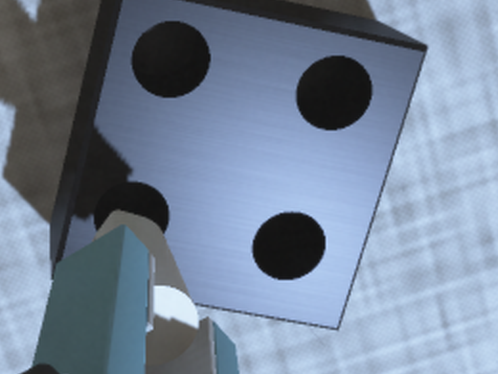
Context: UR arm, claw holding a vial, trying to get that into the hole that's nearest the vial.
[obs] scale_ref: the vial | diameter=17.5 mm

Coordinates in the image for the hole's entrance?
[131, 217]
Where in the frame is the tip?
[117, 218]
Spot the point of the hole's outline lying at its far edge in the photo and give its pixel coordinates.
[139, 251]
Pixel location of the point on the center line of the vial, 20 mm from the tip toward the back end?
[131, 259]
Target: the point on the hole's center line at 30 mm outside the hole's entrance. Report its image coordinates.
[146, 277]
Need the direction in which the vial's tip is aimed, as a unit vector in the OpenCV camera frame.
[-0.12, -0.26, 0.96]
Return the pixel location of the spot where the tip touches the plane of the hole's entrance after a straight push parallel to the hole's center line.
[116, 213]
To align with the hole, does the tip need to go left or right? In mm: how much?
3 mm right
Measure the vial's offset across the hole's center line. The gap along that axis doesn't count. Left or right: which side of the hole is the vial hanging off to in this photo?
left
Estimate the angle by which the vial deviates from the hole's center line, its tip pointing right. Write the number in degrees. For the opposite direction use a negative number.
-3
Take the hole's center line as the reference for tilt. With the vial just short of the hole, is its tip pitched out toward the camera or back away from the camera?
Out toward the camera
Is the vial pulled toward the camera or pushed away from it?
pulled
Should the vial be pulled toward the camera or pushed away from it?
pushed
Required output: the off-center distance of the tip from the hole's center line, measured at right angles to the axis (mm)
4
